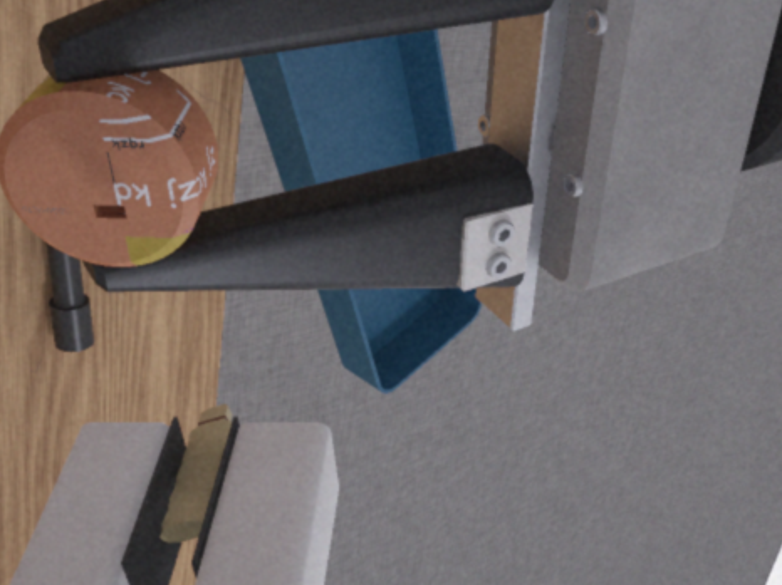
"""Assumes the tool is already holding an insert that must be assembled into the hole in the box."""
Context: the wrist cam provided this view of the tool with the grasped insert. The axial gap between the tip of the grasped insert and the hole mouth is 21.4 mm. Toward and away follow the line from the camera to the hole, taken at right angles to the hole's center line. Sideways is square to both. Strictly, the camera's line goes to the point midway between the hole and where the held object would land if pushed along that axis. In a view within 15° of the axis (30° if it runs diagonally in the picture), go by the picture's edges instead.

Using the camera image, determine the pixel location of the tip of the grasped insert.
[218, 409]
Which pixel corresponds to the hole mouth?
[110, 211]
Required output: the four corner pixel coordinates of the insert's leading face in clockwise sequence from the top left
[207, 408], [225, 403], [229, 410], [210, 415]
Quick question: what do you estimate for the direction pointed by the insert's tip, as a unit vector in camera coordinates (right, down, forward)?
[-0.10, -0.47, 0.88]
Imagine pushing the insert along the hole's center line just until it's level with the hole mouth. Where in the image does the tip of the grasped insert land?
[245, 326]
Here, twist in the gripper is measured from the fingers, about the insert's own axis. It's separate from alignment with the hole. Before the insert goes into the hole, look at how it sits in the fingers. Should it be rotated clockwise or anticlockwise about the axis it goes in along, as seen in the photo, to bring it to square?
It should be rotated clockwise.
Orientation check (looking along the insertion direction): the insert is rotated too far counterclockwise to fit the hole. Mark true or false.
True
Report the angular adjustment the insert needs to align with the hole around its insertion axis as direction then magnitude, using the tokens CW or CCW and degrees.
CW 17.3
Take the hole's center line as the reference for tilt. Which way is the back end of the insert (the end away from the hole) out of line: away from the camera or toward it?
Toward it
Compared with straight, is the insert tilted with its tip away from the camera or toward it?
It's tilted with its tip away from the camera.
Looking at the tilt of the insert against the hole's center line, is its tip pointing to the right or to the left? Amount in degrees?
Left, 0.4°
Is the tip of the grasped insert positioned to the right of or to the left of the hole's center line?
Right
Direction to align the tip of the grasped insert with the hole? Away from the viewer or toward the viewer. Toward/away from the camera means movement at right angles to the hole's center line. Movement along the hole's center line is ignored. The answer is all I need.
Toward
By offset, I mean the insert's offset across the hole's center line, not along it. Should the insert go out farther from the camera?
No
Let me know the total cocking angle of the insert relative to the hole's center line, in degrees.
11.0°
